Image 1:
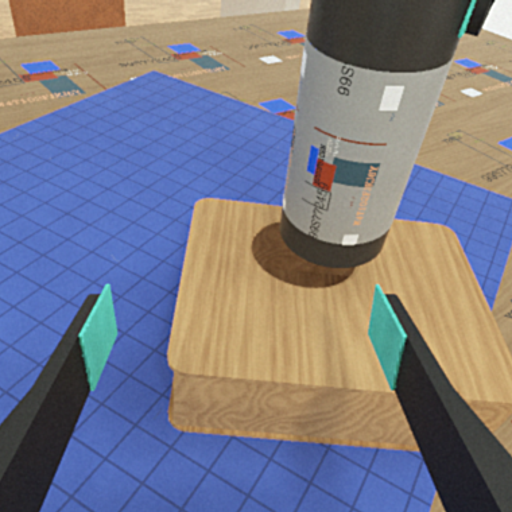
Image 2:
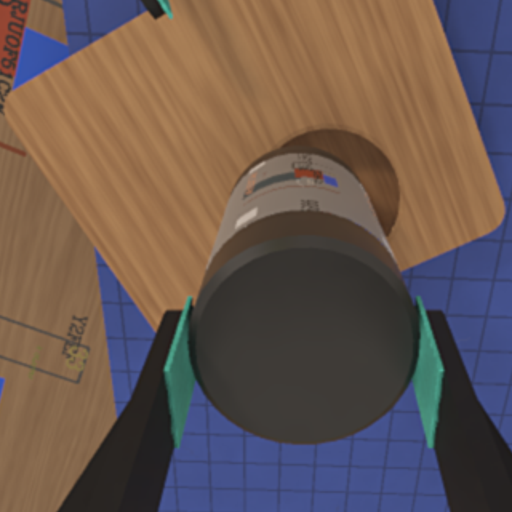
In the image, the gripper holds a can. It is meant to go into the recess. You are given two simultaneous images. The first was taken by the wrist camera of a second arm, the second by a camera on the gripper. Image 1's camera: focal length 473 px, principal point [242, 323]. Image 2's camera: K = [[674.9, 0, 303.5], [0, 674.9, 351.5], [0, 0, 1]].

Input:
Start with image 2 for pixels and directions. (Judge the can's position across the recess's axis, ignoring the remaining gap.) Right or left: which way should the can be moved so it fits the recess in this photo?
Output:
right

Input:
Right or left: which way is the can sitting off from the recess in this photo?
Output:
left

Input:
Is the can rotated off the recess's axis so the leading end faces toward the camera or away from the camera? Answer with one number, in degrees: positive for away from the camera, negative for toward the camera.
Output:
5

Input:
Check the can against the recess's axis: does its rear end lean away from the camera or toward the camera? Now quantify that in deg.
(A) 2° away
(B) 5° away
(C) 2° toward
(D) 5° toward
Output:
D

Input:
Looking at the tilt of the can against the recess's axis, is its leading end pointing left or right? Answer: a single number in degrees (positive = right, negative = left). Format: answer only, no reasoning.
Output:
-1
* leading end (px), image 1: [331, 234]
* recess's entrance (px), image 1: [304, 250]
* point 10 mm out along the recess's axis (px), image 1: [308, 234]
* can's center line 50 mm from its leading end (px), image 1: [354, 141]
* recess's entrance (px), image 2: [327, 203]
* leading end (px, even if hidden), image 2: [298, 217]
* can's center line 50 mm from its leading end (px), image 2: [300, 262]
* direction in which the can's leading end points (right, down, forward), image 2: [-0.02, -0.45, 0.89]
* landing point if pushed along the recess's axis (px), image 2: [298, 203]
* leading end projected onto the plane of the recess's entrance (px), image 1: [323, 258]

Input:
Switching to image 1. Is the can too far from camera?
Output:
No

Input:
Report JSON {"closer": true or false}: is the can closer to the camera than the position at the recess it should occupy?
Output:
{"closer": true}

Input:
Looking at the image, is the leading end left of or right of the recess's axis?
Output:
right

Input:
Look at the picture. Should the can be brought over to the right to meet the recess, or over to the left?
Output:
left
